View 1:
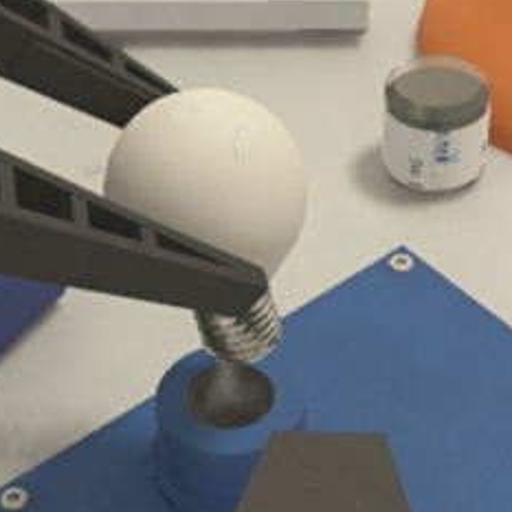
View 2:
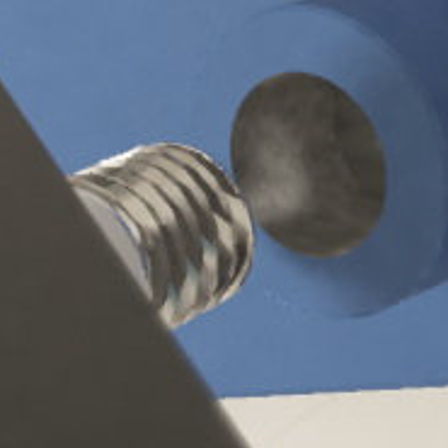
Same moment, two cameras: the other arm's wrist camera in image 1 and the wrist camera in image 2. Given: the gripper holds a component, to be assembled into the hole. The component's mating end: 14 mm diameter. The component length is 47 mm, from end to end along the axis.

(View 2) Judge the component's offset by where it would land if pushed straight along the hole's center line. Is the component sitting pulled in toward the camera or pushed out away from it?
Pushed out away from the camera, 4.6 mm.
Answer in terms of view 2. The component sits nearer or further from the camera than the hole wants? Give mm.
Further, 4.6 mm.
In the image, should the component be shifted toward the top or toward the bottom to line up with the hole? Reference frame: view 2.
Toward the top
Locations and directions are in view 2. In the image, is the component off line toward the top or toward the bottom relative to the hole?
Toward the bottom
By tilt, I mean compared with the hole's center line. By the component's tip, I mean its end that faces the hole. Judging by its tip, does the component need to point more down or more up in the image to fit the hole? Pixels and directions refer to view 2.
down
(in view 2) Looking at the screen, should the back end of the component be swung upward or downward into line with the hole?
upward
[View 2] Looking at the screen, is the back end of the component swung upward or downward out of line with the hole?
downward
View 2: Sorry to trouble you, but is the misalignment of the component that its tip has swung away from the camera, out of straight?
Yes
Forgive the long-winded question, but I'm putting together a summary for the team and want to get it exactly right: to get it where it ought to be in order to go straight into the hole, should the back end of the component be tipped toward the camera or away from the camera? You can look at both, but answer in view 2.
Away
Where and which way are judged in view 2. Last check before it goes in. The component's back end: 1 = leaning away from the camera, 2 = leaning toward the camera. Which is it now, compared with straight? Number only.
2
